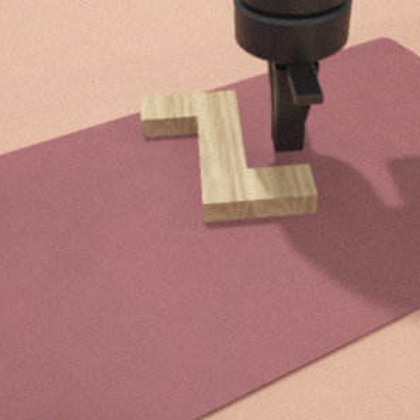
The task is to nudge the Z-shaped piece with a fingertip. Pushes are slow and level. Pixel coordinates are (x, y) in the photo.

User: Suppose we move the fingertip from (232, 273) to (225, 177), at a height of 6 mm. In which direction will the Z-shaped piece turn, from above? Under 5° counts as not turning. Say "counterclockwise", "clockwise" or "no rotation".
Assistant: no rotation
